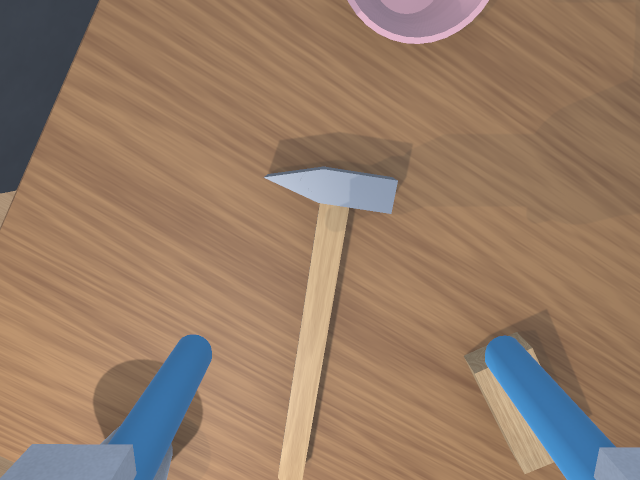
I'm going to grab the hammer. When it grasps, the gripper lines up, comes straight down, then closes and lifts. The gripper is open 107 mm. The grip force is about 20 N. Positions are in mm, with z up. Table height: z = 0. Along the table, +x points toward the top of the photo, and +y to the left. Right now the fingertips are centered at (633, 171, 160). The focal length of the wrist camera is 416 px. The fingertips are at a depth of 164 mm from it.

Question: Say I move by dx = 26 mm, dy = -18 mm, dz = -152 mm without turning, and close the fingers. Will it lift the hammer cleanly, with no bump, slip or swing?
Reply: Yes

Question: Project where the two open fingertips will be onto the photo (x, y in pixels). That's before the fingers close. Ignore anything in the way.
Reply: (288, 213) and (435, 213)
